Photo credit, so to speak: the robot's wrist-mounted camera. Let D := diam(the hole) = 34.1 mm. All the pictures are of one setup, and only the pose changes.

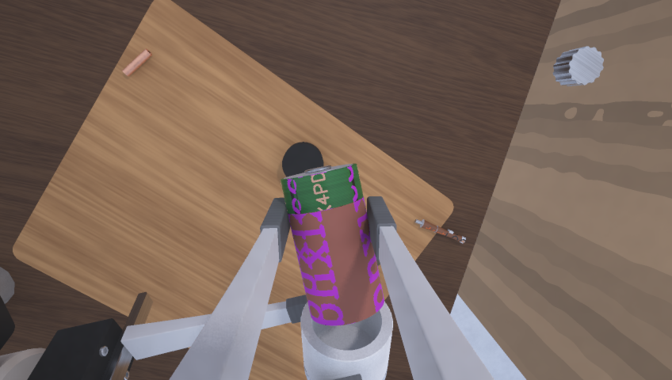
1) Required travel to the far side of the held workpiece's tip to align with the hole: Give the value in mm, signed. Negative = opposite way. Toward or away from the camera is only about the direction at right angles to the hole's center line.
7.7
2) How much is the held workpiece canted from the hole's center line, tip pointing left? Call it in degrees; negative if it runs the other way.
-13
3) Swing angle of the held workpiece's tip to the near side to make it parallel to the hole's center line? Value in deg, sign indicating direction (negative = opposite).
-25
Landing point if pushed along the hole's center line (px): [346, 331]

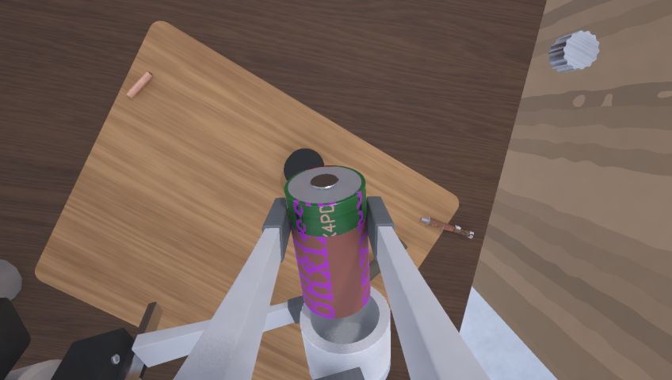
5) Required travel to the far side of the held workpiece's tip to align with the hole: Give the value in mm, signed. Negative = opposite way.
-5.2
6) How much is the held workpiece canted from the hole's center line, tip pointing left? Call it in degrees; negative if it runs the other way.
0
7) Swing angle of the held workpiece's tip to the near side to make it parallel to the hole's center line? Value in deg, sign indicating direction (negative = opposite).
0
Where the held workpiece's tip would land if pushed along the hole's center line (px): [338, 305]

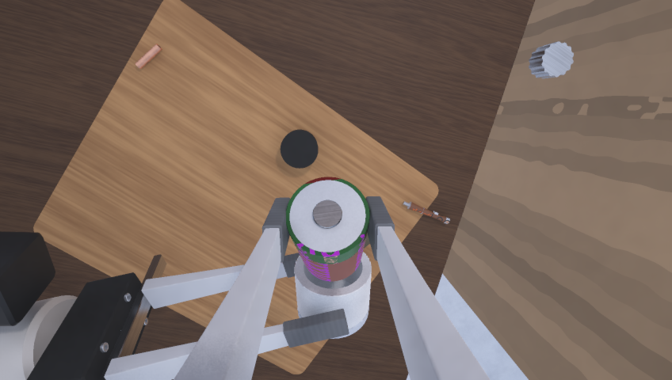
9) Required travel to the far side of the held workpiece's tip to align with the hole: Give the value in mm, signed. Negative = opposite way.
2.8
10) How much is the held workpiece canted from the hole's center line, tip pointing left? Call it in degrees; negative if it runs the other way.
-2
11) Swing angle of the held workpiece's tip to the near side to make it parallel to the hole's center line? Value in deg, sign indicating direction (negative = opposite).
35
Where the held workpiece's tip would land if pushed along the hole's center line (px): [332, 269]

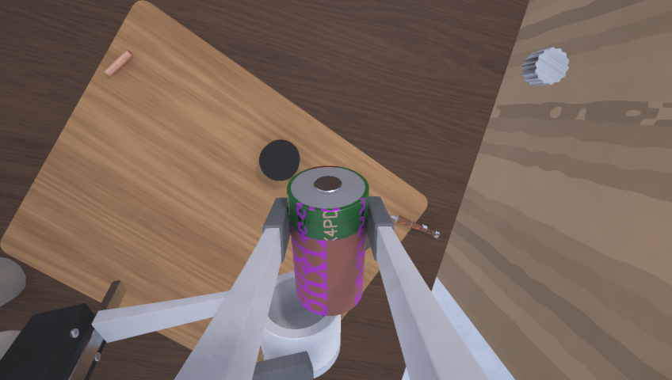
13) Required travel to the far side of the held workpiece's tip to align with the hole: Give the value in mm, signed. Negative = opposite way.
3.9
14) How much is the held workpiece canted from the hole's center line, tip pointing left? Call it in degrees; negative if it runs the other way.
0
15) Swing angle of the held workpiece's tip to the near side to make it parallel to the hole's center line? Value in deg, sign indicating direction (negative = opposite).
2
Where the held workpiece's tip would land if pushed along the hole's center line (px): [329, 304]

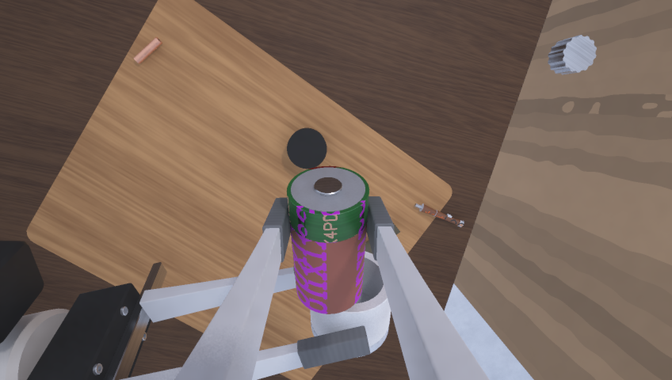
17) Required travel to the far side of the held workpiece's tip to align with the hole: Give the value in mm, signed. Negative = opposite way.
7.6
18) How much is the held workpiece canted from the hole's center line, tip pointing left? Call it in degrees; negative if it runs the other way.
0
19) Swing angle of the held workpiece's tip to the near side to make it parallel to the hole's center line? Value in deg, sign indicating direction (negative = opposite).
4
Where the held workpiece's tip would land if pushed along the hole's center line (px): [329, 288]

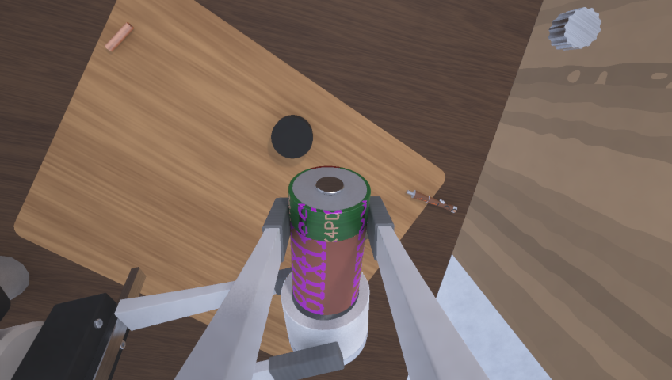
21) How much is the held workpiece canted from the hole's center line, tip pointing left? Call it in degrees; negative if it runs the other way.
4
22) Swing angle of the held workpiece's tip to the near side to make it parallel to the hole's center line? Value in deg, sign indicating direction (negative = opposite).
-1
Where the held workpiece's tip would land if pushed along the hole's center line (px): [325, 289]
